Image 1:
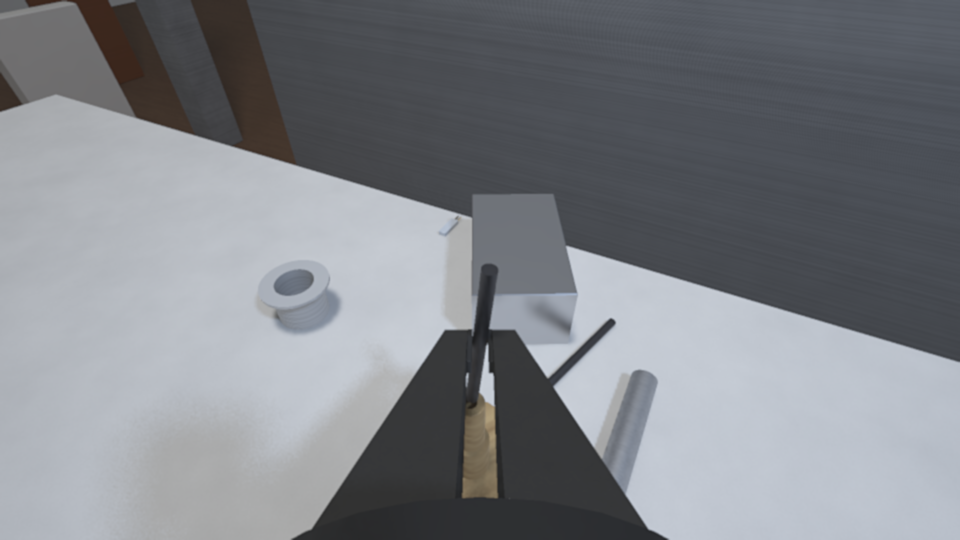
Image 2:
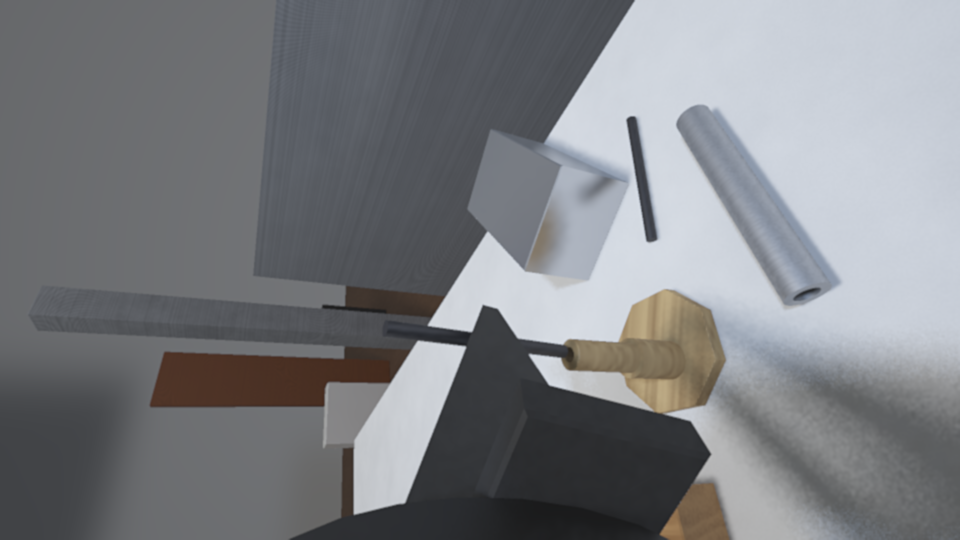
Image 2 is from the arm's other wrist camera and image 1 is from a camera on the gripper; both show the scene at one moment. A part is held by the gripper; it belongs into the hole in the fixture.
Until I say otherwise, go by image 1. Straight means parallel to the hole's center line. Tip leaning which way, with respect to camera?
Away from the camera.
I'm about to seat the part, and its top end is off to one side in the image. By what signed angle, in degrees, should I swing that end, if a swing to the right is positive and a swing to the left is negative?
-5°
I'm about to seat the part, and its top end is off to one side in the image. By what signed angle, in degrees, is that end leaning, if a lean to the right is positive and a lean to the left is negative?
5°
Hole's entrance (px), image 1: [470, 402]
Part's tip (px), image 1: [472, 396]
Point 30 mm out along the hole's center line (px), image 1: [469, 355]
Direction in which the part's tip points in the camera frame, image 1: [-0.08, 0.72, 0.69]
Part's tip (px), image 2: [563, 351]
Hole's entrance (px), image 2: [569, 354]
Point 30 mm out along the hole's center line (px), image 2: [497, 350]
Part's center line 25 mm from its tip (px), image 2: [506, 344]
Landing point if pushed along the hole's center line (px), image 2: [568, 351]
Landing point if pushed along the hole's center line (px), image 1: [472, 400]
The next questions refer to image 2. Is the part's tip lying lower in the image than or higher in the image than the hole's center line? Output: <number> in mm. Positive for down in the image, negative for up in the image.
-1.0
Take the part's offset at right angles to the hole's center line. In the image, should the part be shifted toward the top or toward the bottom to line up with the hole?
Toward the bottom
